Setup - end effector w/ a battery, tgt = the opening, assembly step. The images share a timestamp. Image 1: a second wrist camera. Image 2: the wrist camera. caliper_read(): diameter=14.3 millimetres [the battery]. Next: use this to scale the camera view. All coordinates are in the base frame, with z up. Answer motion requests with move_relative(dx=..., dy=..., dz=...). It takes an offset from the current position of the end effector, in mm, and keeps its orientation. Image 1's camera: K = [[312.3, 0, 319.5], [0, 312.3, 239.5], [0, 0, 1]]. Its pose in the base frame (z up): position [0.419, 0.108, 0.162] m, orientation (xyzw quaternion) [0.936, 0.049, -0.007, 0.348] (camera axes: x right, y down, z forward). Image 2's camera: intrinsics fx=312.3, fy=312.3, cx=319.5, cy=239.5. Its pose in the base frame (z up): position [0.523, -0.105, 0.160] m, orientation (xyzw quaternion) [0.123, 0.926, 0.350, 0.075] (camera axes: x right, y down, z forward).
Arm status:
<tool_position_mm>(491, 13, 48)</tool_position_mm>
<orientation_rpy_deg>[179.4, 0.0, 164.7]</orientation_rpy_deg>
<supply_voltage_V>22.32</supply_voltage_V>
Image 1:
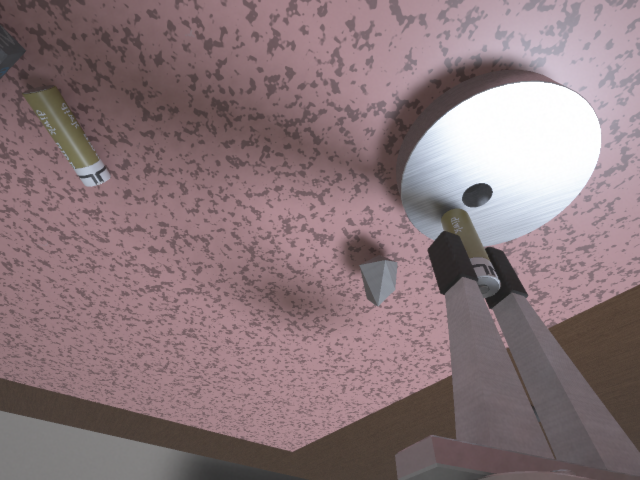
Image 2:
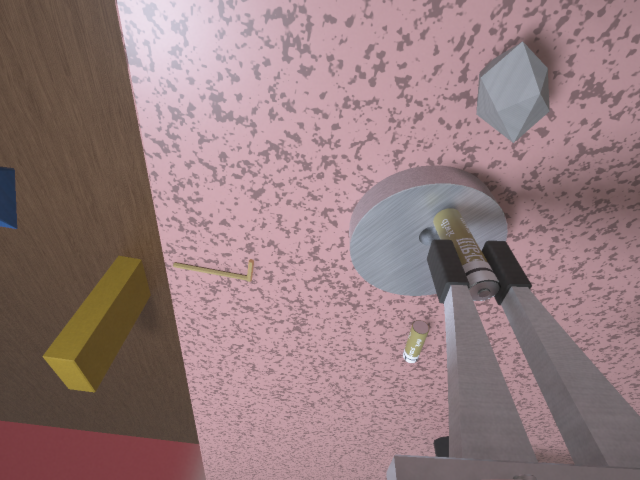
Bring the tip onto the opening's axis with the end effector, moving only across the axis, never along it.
move_relative(dx=8, dy=14, dz=0)
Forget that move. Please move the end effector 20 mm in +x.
move_relative(dx=20, dy=0, dz=0)
